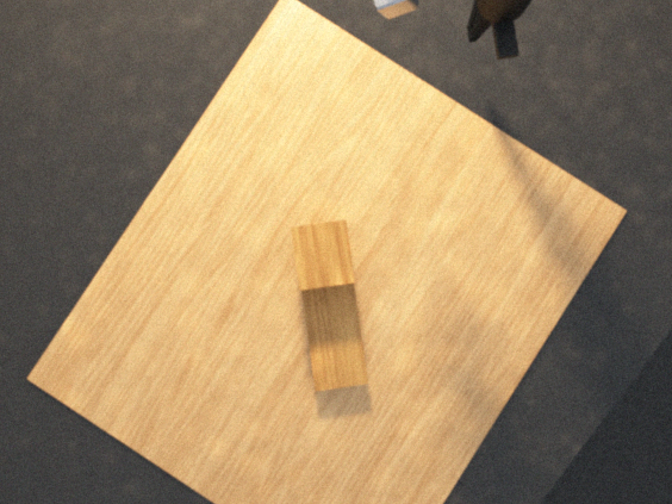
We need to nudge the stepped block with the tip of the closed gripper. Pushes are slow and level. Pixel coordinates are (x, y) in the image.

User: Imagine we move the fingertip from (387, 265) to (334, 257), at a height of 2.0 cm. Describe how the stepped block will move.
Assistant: It slides, and turns counterclockwise by about 10° (seen from above).

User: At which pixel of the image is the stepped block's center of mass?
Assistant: (327, 285)

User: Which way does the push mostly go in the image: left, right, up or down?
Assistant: left
